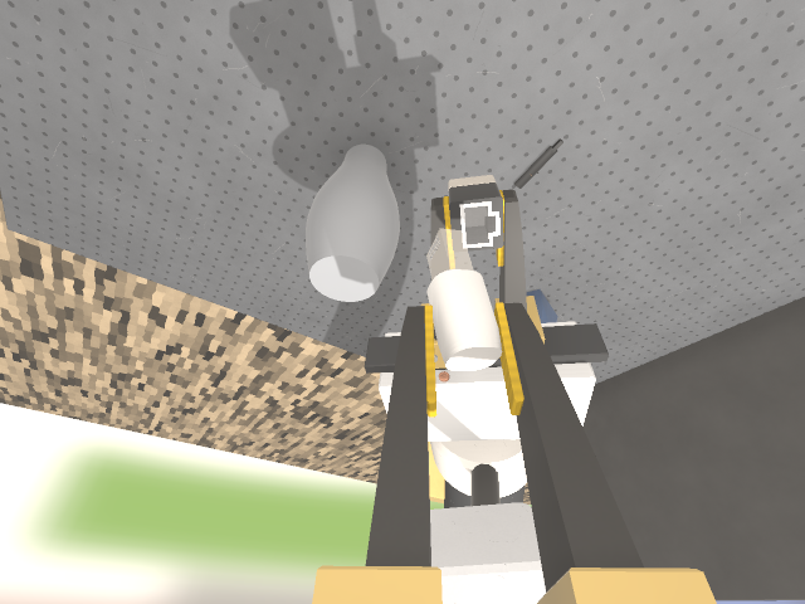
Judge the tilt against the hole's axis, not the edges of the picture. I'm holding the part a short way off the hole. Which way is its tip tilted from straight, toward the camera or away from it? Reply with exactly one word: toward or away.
toward

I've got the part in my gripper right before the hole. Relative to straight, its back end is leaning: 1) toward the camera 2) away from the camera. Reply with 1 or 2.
2

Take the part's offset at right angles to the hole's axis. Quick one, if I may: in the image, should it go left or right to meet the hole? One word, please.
right

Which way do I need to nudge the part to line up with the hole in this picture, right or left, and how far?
Right, 10.2 mm

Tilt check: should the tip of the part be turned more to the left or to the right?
right

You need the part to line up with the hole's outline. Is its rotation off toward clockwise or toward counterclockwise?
It's off toward clockwise.
